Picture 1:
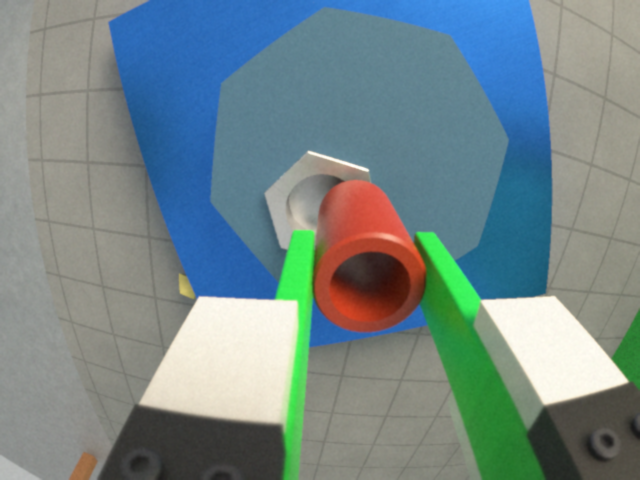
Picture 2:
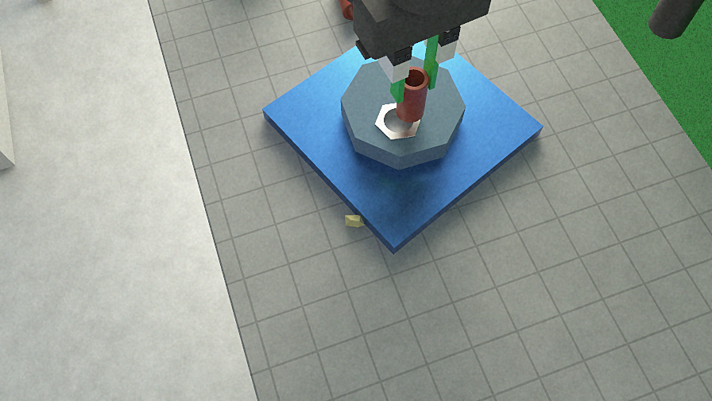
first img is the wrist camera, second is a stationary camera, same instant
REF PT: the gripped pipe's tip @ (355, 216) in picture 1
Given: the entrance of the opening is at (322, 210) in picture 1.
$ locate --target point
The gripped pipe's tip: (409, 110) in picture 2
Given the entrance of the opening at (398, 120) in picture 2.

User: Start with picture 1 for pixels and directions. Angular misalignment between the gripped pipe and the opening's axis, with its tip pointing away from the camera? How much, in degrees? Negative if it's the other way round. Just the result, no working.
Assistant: 0
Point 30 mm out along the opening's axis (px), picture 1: (320, 239)
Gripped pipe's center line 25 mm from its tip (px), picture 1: (360, 242)
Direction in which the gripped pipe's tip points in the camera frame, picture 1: [0.03, -0.39, 0.92]
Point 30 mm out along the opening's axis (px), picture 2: (400, 102)
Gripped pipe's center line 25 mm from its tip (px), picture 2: (411, 96)
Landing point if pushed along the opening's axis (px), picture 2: (409, 115)
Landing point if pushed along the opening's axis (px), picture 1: (354, 210)
